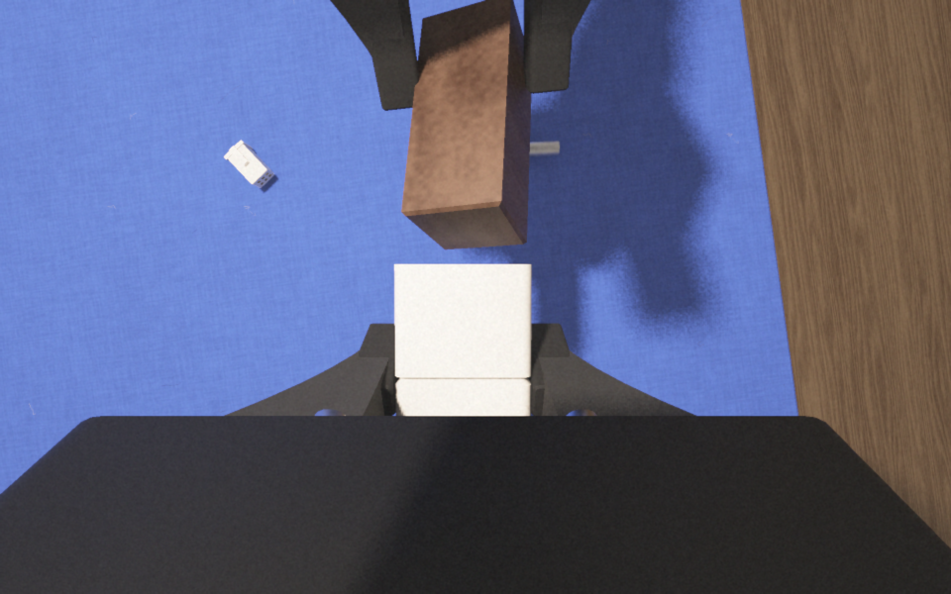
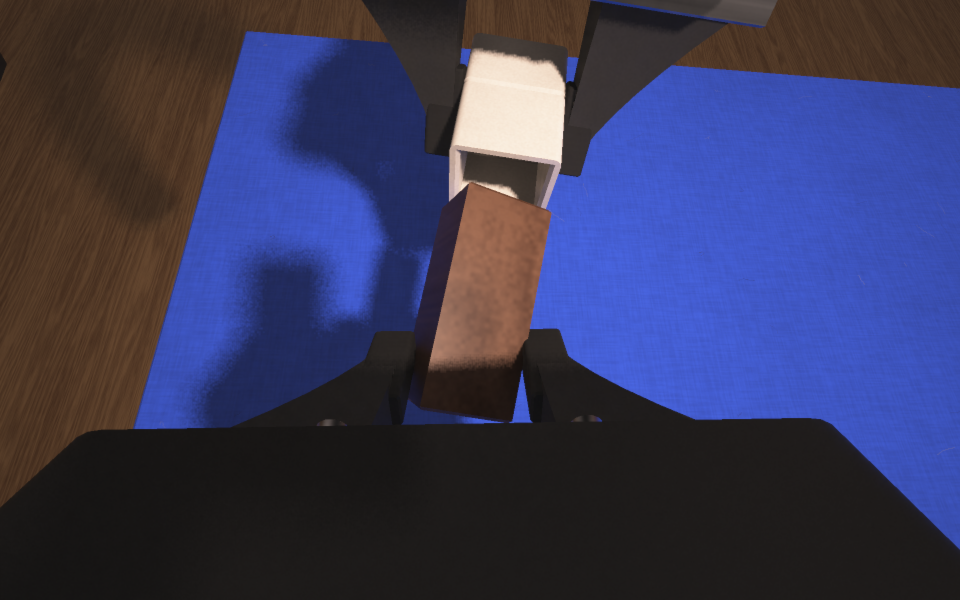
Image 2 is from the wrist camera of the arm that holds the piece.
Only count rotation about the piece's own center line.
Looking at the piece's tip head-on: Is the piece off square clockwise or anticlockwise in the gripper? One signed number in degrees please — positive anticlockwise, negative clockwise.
+22
